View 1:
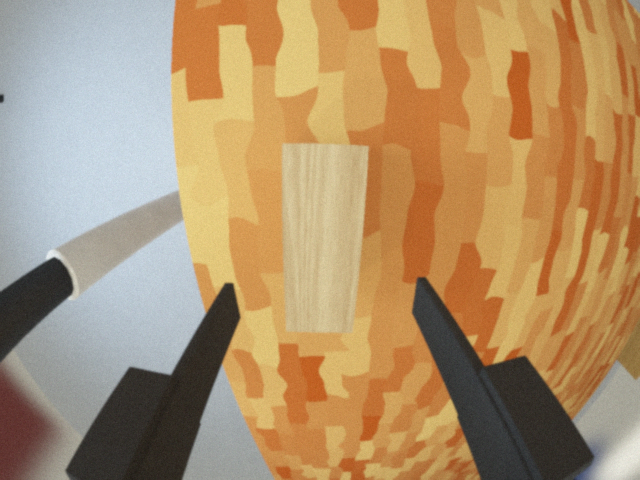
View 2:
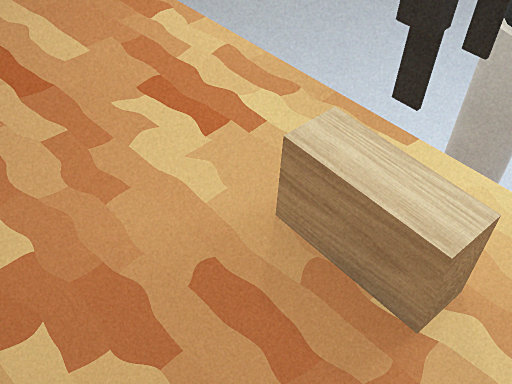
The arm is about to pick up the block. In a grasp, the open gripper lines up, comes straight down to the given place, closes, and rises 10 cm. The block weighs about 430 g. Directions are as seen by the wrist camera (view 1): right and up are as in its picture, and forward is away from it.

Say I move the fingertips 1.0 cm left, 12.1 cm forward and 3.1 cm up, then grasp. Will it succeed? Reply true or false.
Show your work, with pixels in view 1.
Open fingertips: (269, 231) and (352, 228)
Their height above the table: 5.3 cm
Way in: a finger hits the block at (357, 253).
Answer: false
